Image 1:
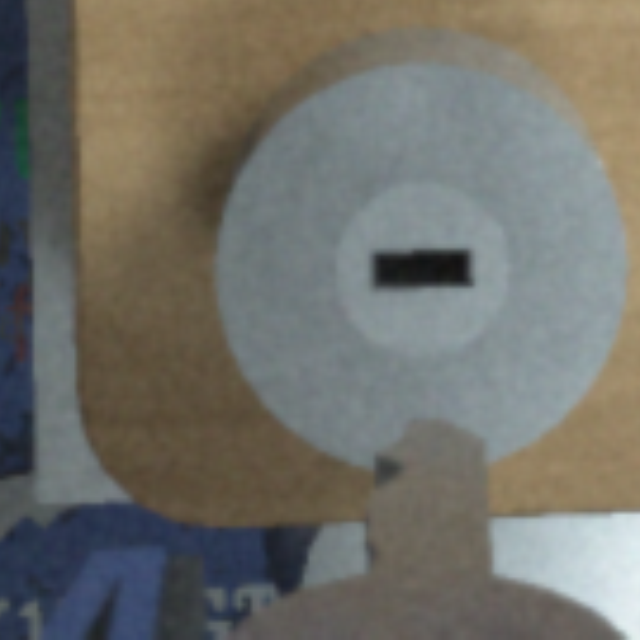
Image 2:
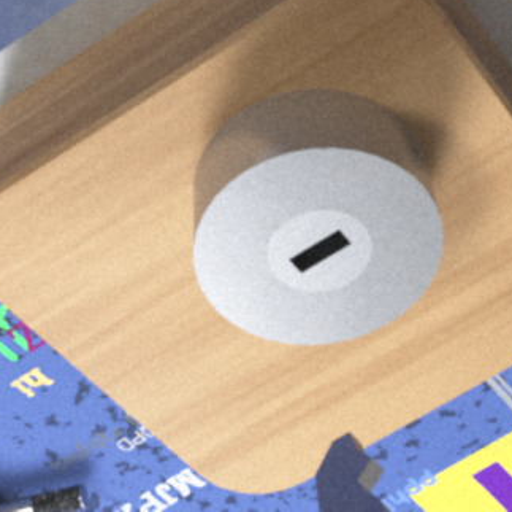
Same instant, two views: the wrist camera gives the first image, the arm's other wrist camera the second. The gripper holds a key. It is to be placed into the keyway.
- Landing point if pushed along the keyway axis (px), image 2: [321, 247]
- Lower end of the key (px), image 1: [426, 438]

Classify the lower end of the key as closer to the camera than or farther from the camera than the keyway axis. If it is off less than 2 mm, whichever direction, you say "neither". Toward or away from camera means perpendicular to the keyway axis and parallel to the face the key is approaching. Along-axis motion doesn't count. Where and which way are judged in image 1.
neither

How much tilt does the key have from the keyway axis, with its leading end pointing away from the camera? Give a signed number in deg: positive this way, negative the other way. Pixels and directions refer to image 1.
-1.3
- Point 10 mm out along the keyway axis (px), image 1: [425, 314]
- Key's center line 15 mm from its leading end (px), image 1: [426, 553]
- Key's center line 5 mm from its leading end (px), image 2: [352, 480]
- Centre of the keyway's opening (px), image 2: [320, 251]

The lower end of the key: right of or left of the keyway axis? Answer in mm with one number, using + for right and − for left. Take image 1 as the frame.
-0.5
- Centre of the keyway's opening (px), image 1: [422, 269]
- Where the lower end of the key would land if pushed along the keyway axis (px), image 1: [415, 274]
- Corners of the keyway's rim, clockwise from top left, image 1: [371, 251], [472, 248], [473, 286], [372, 289]

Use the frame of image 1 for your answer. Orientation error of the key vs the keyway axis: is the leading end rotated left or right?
Right

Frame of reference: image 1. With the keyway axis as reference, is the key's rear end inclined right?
No
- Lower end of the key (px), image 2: [347, 442]
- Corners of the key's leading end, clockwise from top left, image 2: [332, 441], [349, 431], [361, 444], [344, 453]
